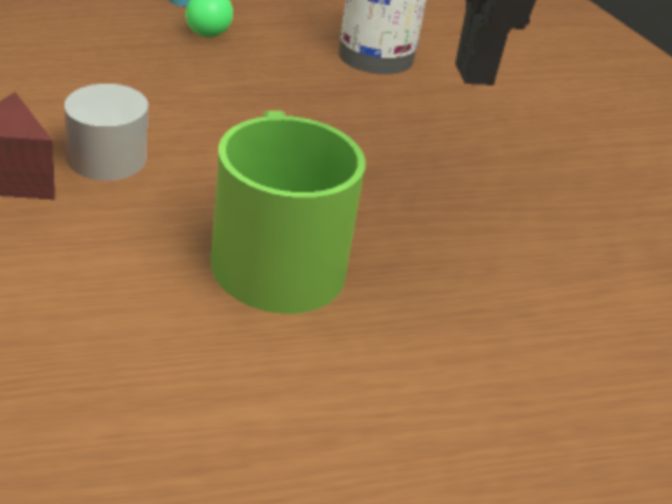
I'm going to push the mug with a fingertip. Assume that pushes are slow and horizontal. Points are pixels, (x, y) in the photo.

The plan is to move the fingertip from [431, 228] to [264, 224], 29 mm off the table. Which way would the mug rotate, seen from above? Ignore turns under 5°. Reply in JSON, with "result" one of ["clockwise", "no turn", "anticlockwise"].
{"result": "clockwise"}
